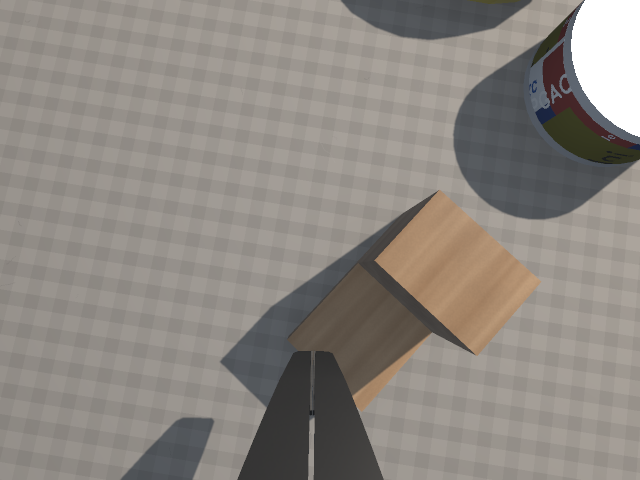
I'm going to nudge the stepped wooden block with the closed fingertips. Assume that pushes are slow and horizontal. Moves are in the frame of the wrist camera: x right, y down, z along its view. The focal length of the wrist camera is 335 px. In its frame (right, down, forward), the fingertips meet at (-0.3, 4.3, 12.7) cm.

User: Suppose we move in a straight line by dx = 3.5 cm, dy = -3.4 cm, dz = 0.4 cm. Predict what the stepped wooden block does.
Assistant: It slides, and turns clockwise by about 15° (seen from above).
